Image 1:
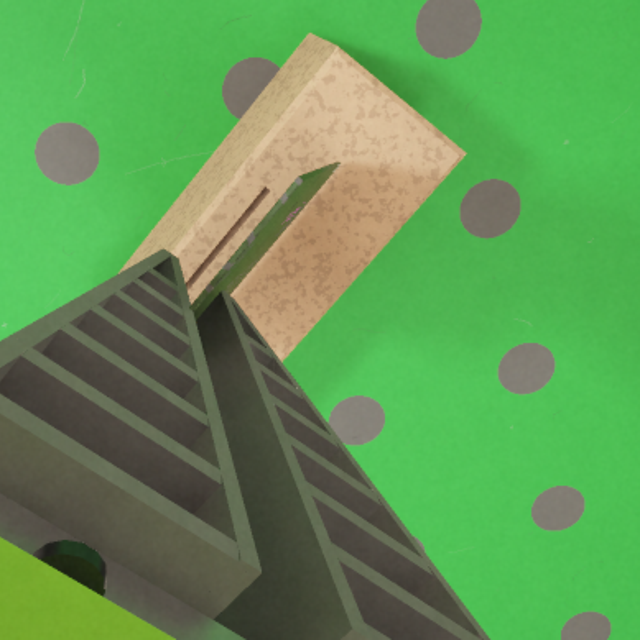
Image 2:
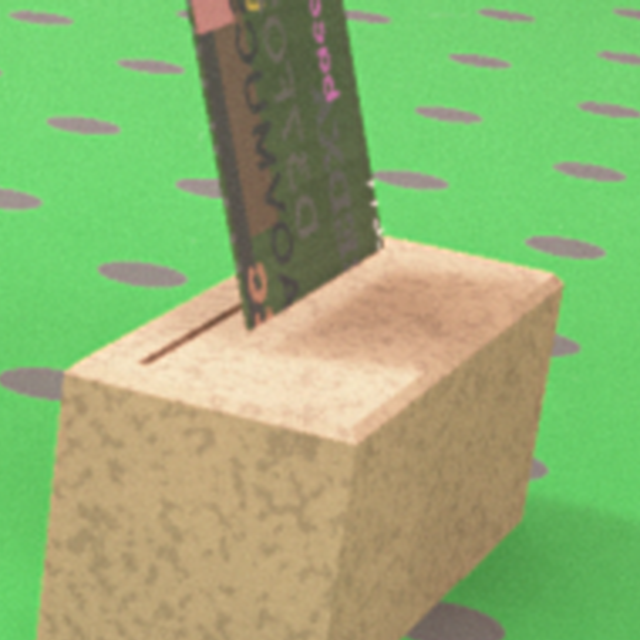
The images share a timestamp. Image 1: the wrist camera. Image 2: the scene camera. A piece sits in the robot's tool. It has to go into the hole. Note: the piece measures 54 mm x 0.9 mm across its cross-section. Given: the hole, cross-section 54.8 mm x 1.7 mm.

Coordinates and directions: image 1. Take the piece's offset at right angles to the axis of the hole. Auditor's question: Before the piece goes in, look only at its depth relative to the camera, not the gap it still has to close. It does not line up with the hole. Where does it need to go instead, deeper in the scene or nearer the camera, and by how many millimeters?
Deeper in the scene, 3.5 mm

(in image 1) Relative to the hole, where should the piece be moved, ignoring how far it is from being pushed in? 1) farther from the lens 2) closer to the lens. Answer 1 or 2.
1

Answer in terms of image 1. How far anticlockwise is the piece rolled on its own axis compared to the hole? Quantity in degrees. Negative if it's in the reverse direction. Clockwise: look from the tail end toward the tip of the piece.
0

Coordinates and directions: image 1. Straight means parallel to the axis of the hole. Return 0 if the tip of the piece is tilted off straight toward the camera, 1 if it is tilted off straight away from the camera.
1

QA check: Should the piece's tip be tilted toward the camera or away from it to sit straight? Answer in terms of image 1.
The tip should be tilted 15° toward the camera.
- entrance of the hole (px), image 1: (195, 277)
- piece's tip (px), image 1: (264, 252)
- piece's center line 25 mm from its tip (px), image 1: (246, 267)
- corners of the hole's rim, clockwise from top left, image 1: (263, 188), (268, 193), (131, 359), (125, 356)
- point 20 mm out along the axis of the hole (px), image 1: (198, 310)
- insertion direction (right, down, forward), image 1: [-0.04, -0.32, 0.95]
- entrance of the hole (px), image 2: (221, 317)
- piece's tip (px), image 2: (319, 288)
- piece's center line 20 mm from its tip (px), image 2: (294, 143)
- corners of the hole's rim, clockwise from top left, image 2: (138, 361), (284, 276), (295, 278), (149, 364)
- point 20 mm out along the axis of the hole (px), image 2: (239, 171)
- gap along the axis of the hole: 0.27 cm
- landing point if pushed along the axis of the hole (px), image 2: (316, 306)
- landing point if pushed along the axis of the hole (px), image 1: (262, 248)

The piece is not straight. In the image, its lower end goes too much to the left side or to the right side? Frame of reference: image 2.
right
